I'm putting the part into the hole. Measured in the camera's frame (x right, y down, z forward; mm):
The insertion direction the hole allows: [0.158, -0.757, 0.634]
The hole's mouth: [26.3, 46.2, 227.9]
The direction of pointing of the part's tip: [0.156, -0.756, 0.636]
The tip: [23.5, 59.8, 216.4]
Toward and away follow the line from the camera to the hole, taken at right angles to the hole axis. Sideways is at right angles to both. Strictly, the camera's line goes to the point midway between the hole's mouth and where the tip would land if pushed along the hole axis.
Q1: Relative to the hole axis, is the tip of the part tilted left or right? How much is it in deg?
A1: 0°

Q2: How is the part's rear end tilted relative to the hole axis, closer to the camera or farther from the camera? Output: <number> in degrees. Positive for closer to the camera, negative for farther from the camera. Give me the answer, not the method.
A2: 0

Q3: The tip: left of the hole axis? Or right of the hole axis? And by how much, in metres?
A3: Right, 0.0001 m
